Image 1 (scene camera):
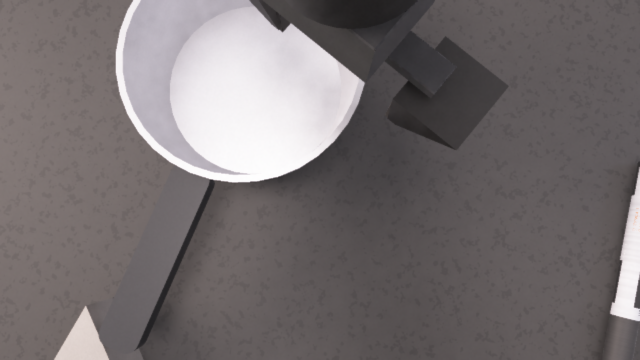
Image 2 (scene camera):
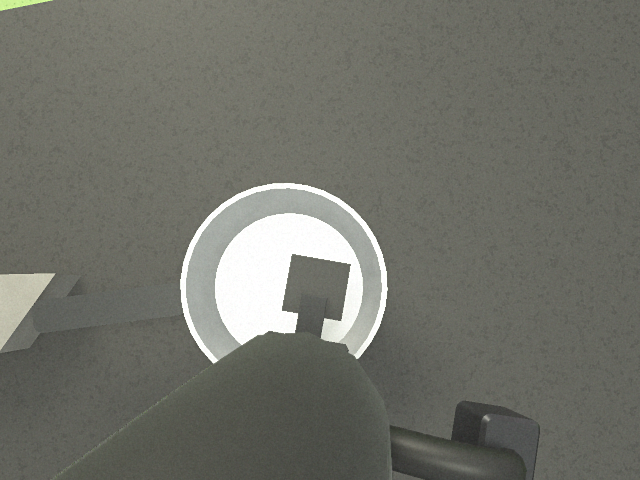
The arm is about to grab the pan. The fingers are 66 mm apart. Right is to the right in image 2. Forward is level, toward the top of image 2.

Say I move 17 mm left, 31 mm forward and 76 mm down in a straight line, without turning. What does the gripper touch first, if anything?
The pan
